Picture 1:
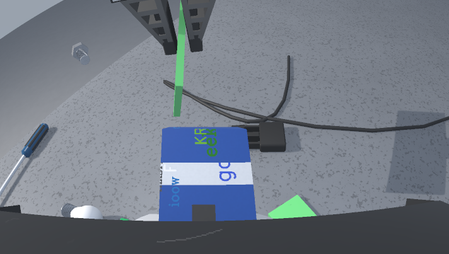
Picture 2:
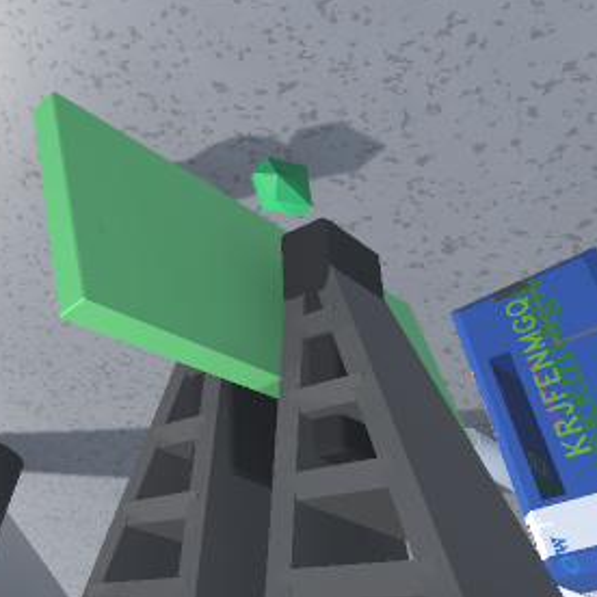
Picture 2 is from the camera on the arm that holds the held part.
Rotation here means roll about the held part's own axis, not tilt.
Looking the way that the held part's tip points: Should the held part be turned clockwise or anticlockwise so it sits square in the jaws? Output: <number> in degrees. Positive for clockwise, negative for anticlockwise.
12

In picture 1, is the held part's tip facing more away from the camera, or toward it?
toward

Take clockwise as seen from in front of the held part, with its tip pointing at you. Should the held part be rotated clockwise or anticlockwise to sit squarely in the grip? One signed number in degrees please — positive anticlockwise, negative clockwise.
12

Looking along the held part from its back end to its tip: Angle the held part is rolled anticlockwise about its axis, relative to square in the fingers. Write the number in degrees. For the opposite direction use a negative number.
12

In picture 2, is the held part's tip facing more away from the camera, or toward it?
away
